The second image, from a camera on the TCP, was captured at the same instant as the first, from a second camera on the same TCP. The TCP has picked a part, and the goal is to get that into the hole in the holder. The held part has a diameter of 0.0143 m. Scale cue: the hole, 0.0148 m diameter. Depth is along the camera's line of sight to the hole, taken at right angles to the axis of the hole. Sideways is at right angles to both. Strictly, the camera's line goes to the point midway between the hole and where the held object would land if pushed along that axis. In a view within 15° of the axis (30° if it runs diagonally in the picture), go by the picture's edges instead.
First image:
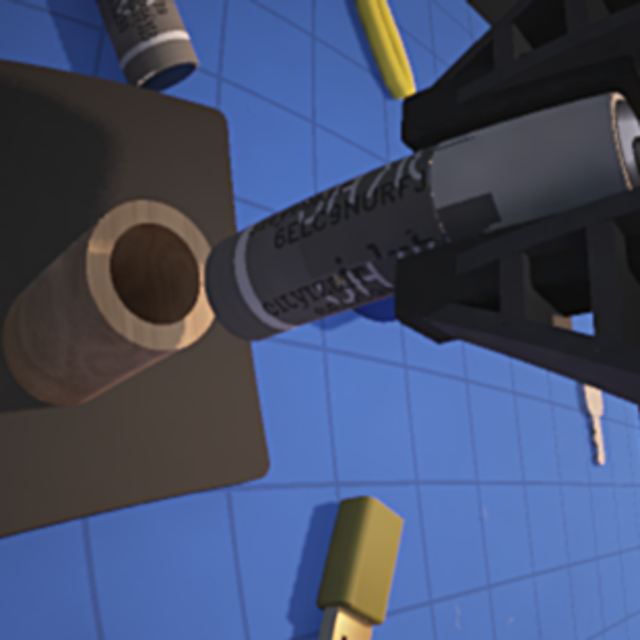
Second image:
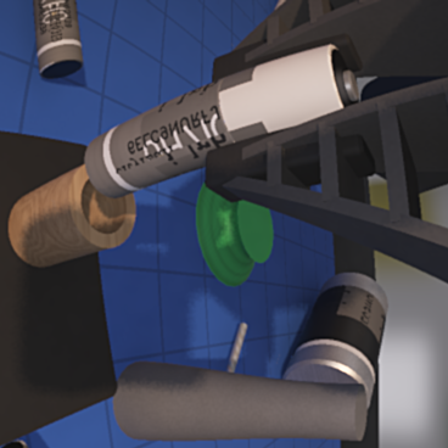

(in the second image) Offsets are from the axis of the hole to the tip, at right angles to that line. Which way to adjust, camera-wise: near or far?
Far.
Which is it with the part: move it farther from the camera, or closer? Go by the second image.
Move it farther from the camera, 4 mm.
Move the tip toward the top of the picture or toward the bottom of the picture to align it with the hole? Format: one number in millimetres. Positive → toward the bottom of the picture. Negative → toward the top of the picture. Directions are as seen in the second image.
+7
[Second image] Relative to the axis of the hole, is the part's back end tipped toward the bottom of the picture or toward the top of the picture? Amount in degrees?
Up, 1.9 deg
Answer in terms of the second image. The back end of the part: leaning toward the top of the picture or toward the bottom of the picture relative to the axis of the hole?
Up
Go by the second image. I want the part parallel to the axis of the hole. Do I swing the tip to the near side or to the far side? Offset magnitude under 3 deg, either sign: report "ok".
ok
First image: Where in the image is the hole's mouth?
(157,273)
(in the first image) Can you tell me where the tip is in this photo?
(244,289)
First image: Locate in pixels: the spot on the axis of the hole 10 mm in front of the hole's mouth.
(204,242)
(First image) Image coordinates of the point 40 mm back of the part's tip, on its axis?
(539,184)
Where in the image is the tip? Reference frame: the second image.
(109,166)
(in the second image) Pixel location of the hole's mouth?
(104,203)
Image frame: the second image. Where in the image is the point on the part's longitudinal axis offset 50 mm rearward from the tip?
(346,86)
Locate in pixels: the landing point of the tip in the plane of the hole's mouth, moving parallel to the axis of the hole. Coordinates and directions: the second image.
(82,179)
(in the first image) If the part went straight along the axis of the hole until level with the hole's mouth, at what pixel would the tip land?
(200,312)
